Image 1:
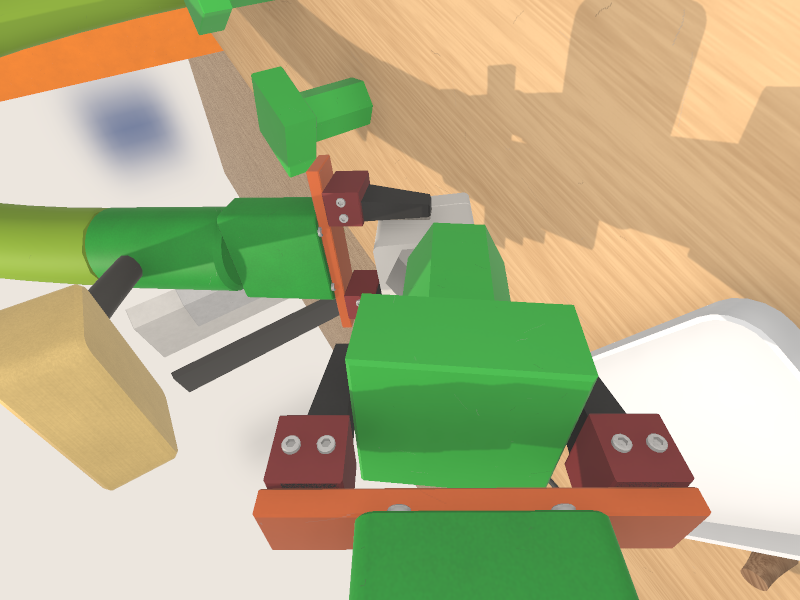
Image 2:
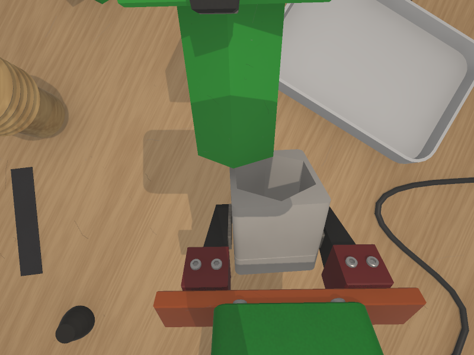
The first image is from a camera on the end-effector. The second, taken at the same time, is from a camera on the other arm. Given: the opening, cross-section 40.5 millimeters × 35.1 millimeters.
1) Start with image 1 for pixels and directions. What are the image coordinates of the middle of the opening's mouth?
(428, 279)
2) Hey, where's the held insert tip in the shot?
(455, 260)
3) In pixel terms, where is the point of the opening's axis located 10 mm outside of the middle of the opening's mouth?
(428, 293)
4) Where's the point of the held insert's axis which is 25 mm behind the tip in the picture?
(456, 298)
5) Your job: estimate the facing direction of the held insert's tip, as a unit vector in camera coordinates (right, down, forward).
[0.09, -0.64, 0.76]
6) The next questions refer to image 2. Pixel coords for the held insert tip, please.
(236, 145)
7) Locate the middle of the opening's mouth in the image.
(272, 173)
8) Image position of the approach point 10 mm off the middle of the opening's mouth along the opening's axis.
(273, 155)
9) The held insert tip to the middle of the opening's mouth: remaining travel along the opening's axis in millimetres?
9.6 mm
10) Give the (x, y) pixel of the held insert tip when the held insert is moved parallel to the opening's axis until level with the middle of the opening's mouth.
(237, 161)
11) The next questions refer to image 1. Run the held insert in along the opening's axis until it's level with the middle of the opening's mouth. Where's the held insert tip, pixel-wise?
(454, 247)
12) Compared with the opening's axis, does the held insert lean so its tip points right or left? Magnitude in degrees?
3.0° right
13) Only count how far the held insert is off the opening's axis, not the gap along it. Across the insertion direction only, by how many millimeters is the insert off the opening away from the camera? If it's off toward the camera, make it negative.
-16.4 mm
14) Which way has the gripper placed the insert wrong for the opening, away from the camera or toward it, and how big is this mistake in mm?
Toward the camera, 16.4 mm.
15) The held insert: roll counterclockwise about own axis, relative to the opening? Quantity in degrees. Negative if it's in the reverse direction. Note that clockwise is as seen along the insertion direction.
-7.5
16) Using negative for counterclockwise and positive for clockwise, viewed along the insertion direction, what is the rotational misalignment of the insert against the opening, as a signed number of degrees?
+7.5°
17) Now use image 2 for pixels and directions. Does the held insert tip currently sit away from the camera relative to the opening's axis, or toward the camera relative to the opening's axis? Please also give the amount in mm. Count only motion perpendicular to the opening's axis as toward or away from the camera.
10.7 mm away
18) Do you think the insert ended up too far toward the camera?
No
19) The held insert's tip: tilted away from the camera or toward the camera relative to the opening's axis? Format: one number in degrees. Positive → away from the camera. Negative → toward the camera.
+3.0
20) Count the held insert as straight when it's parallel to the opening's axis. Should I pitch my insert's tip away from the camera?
No.
